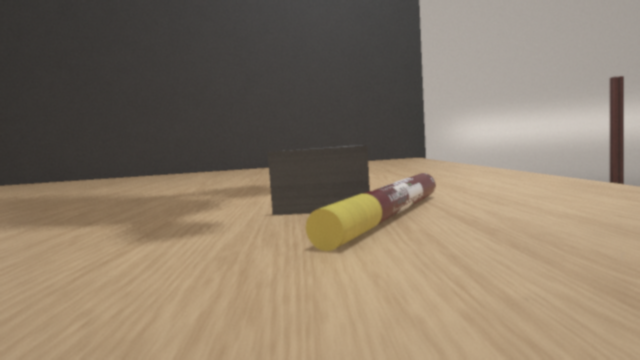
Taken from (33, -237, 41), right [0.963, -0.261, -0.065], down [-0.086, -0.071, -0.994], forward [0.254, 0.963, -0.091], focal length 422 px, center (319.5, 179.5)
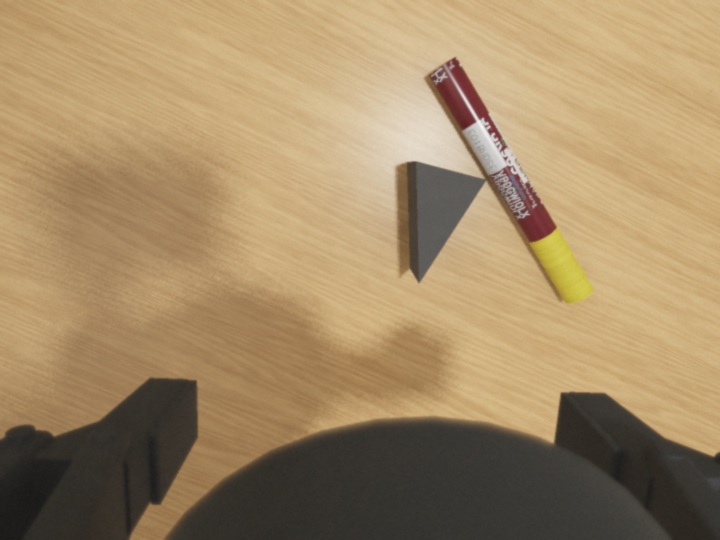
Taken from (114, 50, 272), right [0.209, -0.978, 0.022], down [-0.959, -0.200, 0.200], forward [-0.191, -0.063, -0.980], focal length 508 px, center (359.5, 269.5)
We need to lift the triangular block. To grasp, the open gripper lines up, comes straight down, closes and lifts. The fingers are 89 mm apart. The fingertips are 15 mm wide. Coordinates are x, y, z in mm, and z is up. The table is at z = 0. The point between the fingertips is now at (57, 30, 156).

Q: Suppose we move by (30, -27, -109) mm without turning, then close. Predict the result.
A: A finger catches its edge, and pushes it aside.

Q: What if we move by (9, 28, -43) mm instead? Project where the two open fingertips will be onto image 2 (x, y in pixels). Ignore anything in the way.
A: (154, 304) and (430, 315)

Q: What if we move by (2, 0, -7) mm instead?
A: (207, 387) and (548, 398)
